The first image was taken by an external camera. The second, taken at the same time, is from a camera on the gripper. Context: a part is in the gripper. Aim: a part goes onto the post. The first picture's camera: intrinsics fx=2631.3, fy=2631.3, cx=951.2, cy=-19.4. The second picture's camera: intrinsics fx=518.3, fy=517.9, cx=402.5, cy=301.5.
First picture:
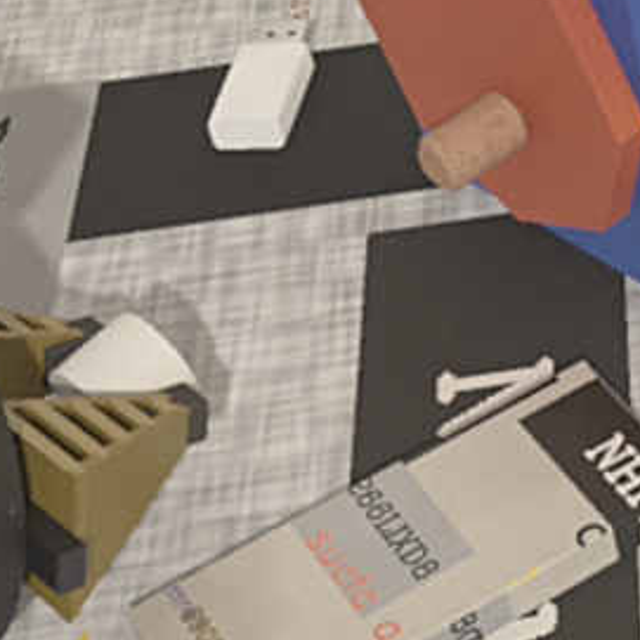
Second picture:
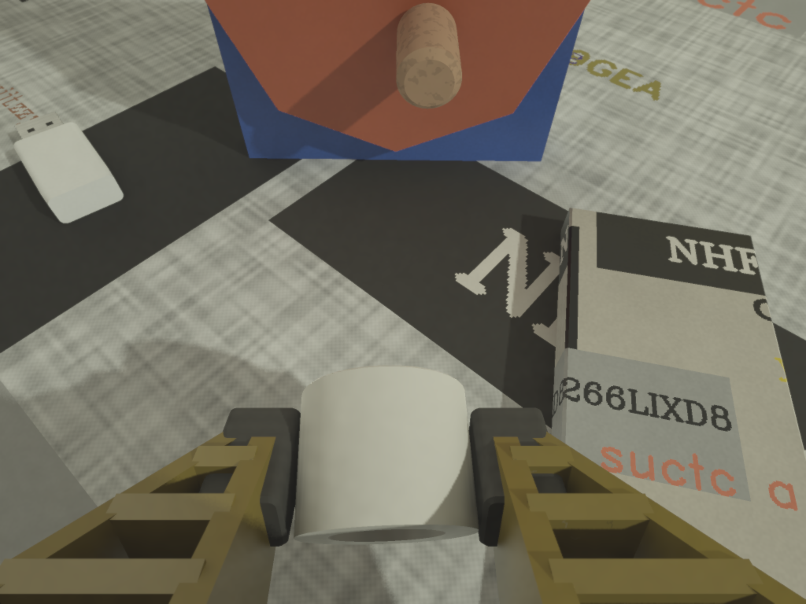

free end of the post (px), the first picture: (434, 167)
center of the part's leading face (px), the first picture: (160, 355)
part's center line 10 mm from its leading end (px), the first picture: (122, 388)
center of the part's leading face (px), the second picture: (383, 395)
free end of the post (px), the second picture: (429, 83)
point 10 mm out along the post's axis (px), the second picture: (430, 113)
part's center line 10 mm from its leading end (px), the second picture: (385, 468)
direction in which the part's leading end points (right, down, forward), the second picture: [-0.04, -0.87, 0.49]
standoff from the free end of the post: 67 mm
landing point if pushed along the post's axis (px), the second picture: (390, 113)
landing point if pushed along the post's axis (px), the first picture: (417, 178)
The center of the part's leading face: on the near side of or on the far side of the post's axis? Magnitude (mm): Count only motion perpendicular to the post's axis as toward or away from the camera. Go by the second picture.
7 mm to the far side
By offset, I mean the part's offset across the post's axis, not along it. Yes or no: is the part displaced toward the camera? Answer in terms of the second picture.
No
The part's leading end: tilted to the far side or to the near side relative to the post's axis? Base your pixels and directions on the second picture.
near side
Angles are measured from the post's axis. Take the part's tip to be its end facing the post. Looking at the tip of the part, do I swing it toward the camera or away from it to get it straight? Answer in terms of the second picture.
Away
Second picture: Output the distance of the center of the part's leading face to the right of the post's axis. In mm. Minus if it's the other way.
-8
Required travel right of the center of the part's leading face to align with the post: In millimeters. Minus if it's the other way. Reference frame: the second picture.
8
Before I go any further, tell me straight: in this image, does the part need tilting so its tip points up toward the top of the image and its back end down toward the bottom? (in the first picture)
No
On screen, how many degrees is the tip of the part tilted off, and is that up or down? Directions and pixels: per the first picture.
6°, up
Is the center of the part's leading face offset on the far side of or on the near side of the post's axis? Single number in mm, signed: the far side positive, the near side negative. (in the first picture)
11
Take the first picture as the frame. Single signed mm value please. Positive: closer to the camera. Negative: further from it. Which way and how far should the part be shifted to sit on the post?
11
